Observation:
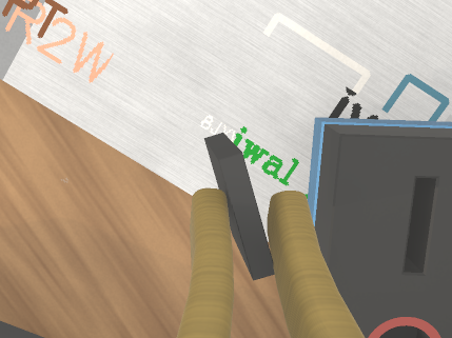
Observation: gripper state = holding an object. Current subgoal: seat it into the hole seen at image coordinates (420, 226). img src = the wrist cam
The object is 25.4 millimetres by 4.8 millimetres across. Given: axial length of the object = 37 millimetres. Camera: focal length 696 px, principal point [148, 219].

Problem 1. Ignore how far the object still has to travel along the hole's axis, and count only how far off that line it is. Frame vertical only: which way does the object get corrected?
Toward the bottom

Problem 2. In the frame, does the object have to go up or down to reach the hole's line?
It has to go down in the frame.

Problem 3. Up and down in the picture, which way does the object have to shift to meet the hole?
Down

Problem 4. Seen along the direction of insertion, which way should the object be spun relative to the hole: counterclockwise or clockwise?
It should be spun clockwise.

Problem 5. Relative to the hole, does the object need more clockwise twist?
Yes.

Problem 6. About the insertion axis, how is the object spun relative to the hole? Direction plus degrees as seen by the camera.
CCW 19°

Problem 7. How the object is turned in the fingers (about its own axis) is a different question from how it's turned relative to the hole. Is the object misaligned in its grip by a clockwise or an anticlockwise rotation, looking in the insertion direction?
Anticlockwise

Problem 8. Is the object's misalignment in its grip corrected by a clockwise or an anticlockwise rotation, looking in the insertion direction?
Clockwise

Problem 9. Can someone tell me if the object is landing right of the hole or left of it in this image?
It's landing left of it.

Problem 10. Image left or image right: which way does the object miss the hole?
Image left

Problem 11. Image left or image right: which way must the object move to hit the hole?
Image right

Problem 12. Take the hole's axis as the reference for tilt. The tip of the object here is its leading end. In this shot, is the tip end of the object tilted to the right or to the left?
It's tilted to the left.

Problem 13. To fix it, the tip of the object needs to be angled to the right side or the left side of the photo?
It needs to be angled to the right side.

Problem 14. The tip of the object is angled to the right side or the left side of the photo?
It is angled to the left side.

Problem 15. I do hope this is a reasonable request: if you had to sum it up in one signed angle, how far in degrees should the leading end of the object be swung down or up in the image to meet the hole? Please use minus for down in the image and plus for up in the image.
+2°

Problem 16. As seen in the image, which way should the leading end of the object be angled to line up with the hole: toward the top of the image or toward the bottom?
top
